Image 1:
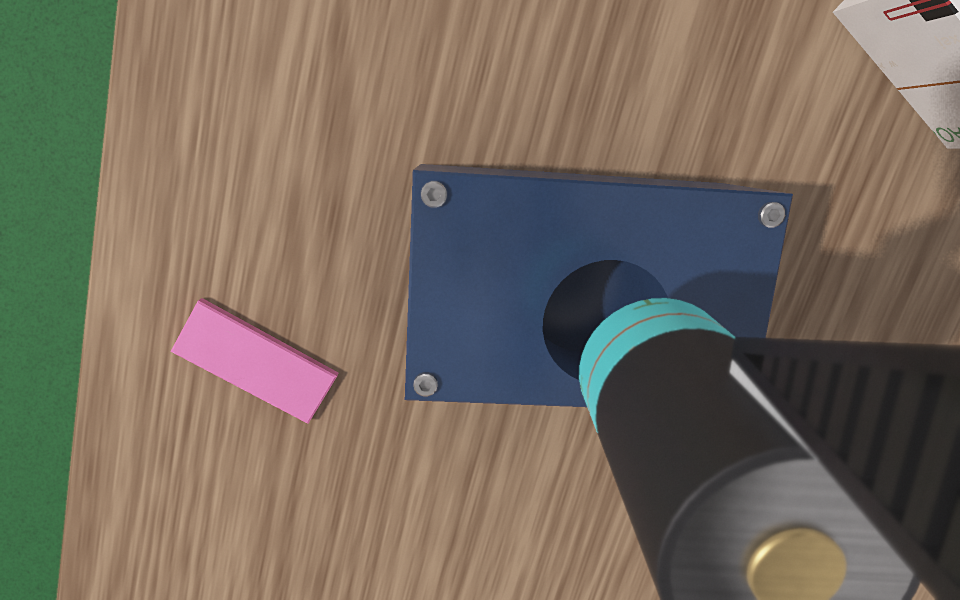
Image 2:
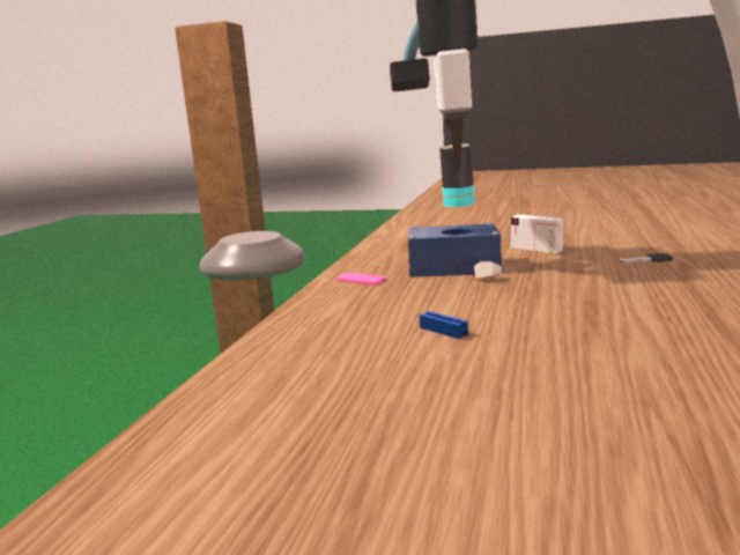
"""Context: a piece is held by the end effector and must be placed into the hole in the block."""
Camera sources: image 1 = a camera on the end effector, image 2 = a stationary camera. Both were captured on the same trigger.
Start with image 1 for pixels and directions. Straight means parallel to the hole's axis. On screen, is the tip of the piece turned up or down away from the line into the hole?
up

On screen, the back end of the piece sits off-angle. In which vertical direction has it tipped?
Down

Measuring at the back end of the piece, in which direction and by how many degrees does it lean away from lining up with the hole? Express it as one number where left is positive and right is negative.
+3°

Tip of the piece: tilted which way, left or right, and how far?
3° to the right

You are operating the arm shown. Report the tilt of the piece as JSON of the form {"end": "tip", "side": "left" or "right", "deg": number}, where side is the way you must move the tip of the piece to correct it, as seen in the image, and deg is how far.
{"end": "tip", "side": "left", "deg": 3}

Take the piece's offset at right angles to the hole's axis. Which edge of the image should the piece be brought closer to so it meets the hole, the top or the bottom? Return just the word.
top

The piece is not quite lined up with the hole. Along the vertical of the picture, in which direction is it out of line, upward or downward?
Downward

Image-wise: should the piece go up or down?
Up

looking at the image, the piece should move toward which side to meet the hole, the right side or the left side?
the left side
